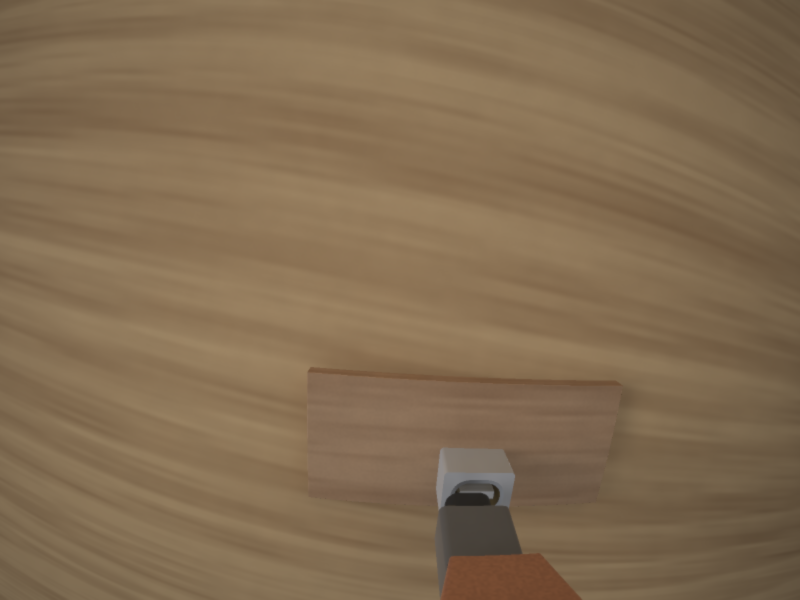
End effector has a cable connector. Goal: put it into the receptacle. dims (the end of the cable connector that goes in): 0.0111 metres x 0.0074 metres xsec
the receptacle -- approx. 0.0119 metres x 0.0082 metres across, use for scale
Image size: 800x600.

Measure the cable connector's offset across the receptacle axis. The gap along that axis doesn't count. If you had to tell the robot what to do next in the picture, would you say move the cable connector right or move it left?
I'd say move it right.

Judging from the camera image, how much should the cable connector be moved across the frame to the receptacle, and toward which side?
2.7 mm toward the right

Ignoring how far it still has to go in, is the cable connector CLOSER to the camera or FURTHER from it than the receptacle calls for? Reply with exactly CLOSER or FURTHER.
CLOSER

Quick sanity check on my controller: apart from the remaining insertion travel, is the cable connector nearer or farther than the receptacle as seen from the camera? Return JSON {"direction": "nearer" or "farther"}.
{"direction": "nearer"}

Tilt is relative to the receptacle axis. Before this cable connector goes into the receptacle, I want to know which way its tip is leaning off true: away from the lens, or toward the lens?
Toward the lens
